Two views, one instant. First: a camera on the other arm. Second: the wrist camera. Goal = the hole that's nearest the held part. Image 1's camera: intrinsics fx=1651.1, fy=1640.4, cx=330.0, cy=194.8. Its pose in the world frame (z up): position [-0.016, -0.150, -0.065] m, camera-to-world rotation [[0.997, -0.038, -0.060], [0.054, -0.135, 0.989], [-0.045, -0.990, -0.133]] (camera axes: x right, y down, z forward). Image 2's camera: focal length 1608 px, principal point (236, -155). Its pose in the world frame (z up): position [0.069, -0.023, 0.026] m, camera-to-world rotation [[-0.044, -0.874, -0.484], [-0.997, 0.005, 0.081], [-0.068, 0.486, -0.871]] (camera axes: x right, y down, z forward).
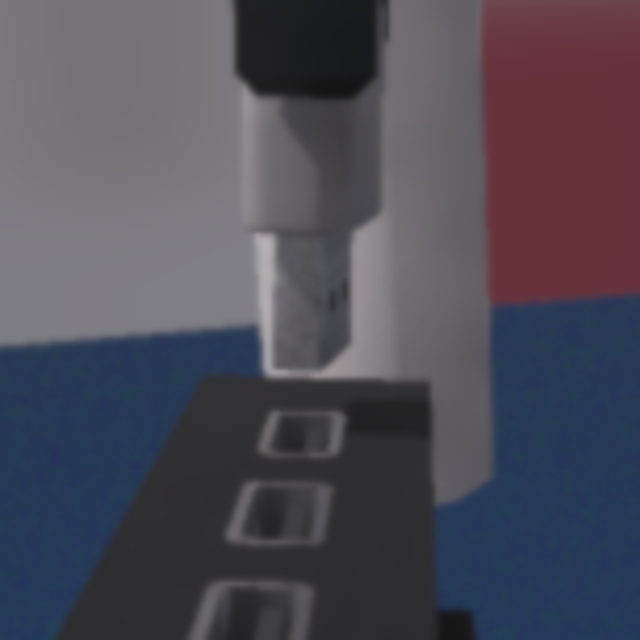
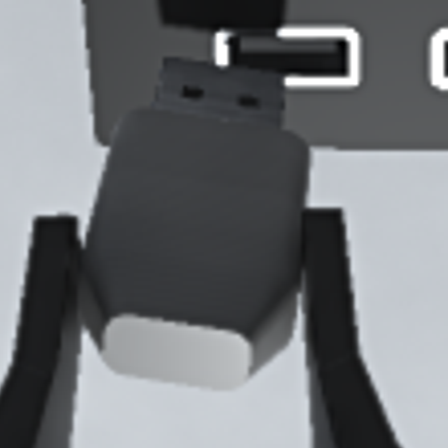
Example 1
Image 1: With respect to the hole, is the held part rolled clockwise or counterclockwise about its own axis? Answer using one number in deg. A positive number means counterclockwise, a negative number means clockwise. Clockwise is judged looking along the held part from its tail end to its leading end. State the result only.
-9
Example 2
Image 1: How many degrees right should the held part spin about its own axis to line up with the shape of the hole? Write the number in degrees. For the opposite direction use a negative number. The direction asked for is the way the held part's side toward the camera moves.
9
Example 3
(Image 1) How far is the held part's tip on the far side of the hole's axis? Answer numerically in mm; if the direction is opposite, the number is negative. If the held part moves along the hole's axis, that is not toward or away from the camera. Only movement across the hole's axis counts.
5.9
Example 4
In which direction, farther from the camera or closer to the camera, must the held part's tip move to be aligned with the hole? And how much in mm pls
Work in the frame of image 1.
Closer, 5.9 mm
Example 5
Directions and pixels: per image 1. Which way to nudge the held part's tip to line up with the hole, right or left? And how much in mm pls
Left, 0.8 mm
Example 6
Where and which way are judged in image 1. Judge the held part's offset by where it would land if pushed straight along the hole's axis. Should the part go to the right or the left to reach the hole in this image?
The left
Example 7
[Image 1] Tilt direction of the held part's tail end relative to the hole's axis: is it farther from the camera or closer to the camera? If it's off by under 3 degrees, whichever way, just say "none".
none
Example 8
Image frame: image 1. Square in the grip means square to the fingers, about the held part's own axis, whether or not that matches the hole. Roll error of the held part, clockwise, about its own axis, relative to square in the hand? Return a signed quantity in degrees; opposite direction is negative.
8
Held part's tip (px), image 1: (312, 357)
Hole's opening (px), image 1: (302, 432)
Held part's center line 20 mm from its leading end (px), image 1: (315, 131)
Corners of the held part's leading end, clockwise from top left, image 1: (271, 370), (303, 342), (351, 345), (323, 373)
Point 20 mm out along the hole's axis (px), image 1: (306, 200)
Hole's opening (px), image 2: (287, 57)
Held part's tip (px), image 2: (223, 82)
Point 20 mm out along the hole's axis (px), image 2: (275, 181)
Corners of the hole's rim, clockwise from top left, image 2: (224, 35), (350, 36), (350, 78), (226, 77)
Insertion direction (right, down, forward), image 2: [0.08, -0.43, 0.90]
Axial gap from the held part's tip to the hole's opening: 5.2 mm
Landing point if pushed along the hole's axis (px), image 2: (228, 53)
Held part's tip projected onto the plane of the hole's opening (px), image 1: (312, 415)
